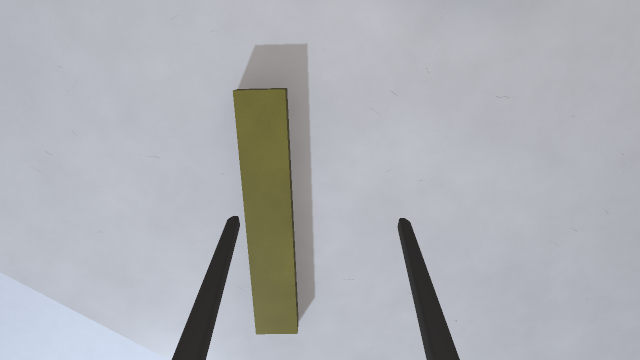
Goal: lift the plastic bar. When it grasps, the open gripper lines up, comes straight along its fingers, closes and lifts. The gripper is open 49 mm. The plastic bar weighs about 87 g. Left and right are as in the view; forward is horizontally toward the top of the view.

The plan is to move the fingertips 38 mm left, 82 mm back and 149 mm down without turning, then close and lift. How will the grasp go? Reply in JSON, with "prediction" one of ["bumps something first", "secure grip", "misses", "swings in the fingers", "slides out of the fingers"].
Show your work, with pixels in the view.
Open fingertips: (240, 237) and (303, 238)
Their height above the table: 5 mm
Way in: clear.
The fingers overlap it by 11 mm from their tips.
Width at the pads: 34 mm
Once gripped, the pads press on it head-on.
Weight: about 87 g
Center of mass: (270, 221)
The pads can hold that.
Answer: {"prediction": "secure grip"}

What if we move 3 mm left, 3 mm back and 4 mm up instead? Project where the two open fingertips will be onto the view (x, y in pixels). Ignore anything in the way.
(226, 237) and (389, 239)

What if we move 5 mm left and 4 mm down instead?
(226, 216) and (379, 218)

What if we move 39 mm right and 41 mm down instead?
(354, 179) and (472, 181)

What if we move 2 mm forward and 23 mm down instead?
(252, 188) and (386, 190)

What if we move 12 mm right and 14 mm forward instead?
(275, 176) and (440, 178)

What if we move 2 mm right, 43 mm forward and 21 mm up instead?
(214, 79) and (441, 81)

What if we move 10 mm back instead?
(241, 250) and (396, 252)
